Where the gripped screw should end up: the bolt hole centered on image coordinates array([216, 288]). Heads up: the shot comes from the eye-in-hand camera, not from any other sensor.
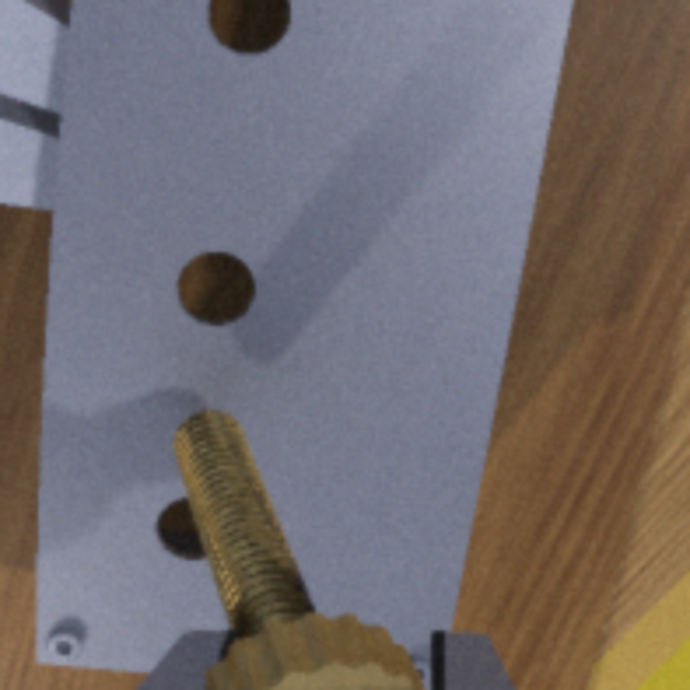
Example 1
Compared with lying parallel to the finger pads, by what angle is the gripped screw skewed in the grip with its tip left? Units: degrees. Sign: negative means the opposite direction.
18.9
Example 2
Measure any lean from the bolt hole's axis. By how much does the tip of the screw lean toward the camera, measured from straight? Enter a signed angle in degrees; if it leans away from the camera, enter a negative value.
3.4°
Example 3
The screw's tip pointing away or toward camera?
toward
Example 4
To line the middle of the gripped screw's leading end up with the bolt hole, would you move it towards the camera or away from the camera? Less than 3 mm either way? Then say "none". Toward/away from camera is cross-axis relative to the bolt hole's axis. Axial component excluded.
towards
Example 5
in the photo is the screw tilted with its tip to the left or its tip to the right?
left
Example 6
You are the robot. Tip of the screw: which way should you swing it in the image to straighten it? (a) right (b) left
a
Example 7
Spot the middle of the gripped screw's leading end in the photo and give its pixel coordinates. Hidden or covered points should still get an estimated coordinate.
(207, 440)
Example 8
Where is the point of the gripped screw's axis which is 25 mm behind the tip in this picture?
(238, 524)
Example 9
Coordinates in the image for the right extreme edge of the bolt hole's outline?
(255, 291)
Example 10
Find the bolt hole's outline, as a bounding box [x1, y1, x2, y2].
[176, 251, 255, 325]
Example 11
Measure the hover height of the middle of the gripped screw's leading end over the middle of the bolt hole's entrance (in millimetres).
10.0
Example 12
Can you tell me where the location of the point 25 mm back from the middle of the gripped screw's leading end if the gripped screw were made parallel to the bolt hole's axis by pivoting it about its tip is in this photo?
(203, 515)
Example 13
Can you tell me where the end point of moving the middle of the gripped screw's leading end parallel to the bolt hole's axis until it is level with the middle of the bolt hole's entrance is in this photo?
(209, 414)
